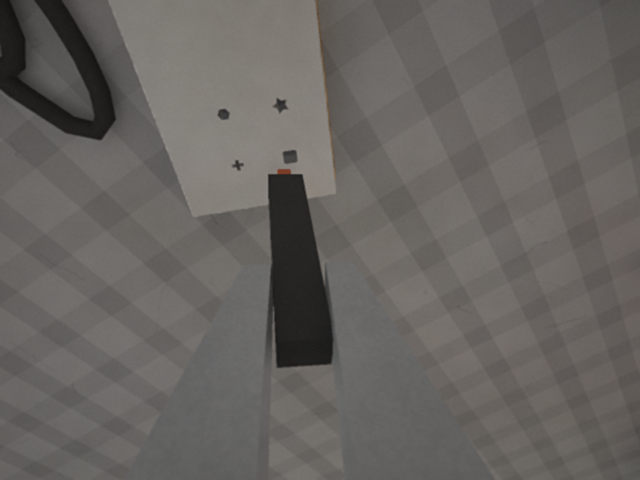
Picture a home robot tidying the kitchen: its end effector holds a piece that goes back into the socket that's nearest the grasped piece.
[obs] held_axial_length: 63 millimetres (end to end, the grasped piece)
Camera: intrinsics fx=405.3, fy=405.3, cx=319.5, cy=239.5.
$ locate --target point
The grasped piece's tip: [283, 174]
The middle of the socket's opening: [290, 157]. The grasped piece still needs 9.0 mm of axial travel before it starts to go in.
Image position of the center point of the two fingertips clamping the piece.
[298, 275]
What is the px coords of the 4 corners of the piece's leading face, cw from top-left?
[277, 168], [290, 168], [290, 180], [277, 180]
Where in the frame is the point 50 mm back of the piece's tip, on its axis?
[298, 297]
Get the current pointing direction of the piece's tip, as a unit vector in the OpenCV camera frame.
[-0.13, -0.60, 0.79]
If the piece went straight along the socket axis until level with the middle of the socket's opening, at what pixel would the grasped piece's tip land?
[282, 159]
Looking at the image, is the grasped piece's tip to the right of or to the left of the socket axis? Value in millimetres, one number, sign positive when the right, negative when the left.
-2.4
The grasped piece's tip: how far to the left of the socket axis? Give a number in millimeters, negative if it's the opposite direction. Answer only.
2.4
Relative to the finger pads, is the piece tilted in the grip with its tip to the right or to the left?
left
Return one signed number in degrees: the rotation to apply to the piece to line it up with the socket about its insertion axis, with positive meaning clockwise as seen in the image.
-10.8
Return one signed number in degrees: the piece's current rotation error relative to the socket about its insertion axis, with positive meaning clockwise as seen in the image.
10.8
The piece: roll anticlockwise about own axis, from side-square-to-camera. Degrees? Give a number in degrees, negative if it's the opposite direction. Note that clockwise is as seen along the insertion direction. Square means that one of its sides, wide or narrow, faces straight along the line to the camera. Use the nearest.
-6.9
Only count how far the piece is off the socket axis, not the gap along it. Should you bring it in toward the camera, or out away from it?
In toward the camera
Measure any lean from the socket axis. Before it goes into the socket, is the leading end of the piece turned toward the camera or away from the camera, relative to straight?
away
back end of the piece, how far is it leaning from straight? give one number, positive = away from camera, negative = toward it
-1.9°
